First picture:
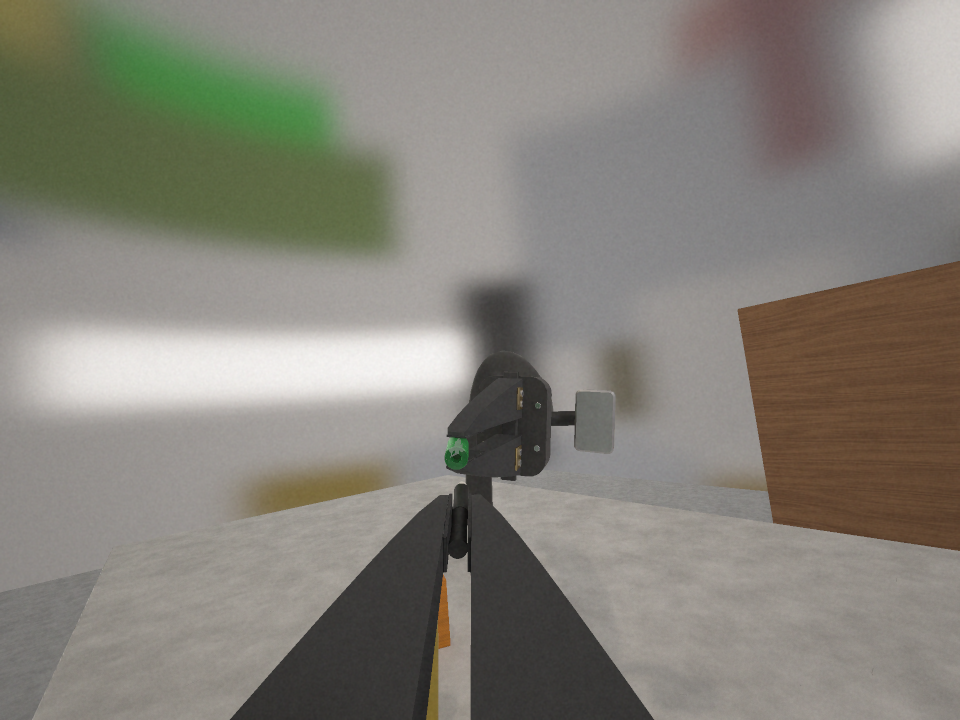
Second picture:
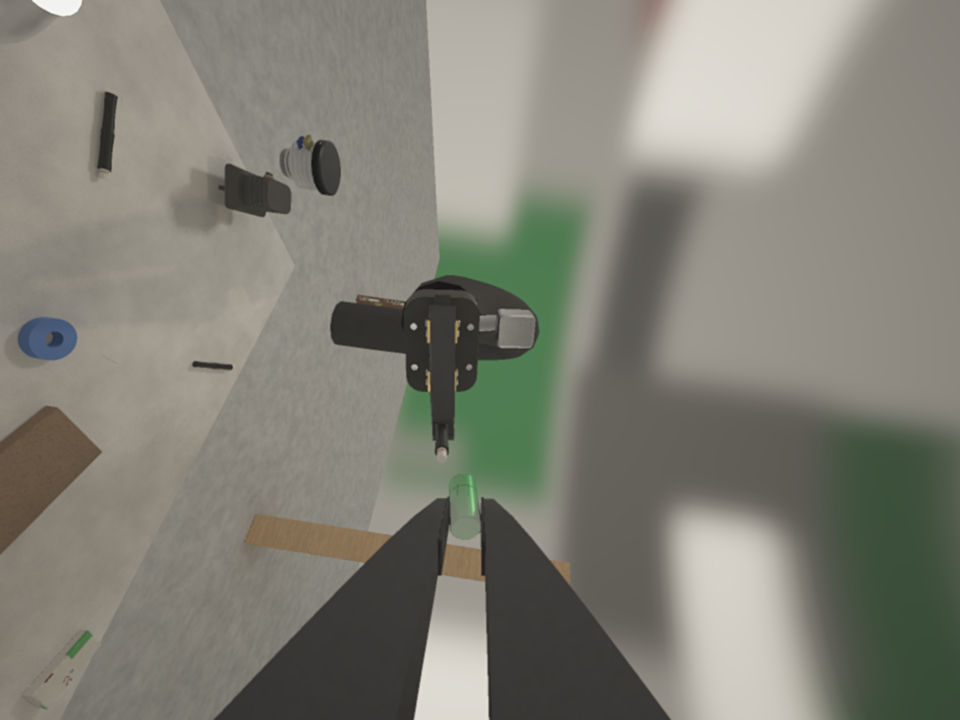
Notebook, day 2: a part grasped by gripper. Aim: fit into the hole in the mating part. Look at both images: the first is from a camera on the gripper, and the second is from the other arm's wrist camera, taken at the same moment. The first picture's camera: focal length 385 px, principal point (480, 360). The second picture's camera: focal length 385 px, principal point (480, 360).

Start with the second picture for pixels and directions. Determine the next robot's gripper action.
Shift the part 8 mm right and 4 mm away from the camera. Then push it straight in.
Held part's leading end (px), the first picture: (462, 485)
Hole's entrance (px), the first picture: (456, 458)
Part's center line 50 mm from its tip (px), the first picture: (458, 544)
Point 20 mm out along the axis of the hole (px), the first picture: (454, 472)
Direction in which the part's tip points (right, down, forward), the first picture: [-0.02, -0.05, 1.00]
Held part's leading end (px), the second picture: (441, 459)
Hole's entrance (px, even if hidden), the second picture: (462, 484)
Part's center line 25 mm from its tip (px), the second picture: (441, 428)
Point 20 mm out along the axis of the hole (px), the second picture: (460, 455)
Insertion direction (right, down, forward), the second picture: [0.10, 0.37, -0.92]
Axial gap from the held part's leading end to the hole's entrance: 13 mm
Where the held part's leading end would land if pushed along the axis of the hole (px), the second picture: (442, 478)
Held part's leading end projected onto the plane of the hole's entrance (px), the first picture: (462, 475)
